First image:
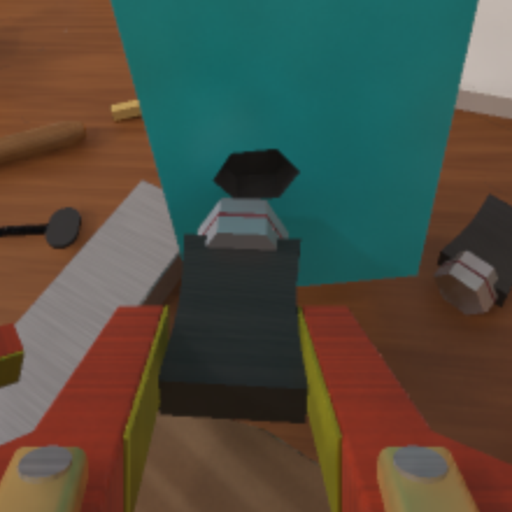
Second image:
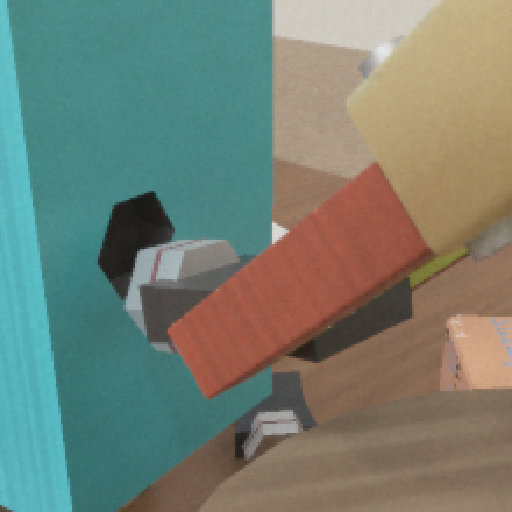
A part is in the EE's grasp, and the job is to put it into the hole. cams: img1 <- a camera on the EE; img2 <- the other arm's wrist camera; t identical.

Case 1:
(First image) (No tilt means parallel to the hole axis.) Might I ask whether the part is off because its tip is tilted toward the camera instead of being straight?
No
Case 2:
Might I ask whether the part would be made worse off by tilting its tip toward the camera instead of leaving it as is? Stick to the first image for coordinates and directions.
No
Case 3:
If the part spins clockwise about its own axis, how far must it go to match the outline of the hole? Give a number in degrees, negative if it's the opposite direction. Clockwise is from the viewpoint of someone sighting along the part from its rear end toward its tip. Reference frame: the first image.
-5.3
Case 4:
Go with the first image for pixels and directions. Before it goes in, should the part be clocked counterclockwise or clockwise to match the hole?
counterclockwise
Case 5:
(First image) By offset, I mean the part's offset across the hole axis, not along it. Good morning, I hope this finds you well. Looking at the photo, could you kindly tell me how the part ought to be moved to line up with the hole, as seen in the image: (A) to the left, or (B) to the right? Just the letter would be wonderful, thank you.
B
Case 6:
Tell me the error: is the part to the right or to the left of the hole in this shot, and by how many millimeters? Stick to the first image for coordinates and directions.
To the left, 3 millimeters
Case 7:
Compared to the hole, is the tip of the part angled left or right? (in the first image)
Right.
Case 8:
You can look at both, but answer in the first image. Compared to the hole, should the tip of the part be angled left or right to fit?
Left.
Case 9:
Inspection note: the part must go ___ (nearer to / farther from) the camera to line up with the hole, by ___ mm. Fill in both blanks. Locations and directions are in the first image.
Nearer to, 5 mm
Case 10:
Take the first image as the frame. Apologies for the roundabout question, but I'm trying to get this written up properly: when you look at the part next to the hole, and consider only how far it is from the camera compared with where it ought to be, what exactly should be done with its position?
Move it closer to the camera
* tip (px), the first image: [243, 227]
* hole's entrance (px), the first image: [256, 176]
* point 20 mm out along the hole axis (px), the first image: [265, 263]
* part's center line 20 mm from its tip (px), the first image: [238, 308]
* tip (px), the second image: [166, 294]
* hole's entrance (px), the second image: [137, 245]
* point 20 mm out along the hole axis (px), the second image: [241, 272]
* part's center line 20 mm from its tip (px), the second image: [265, 300]
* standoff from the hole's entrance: 8 mm
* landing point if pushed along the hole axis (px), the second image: [124, 281]
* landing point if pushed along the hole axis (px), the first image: [240, 193]
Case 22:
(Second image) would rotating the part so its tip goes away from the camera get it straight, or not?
no
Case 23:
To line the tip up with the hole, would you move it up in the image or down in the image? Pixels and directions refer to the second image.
up
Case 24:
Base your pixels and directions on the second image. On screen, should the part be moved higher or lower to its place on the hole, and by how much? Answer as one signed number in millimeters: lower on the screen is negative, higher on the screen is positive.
+6 mm
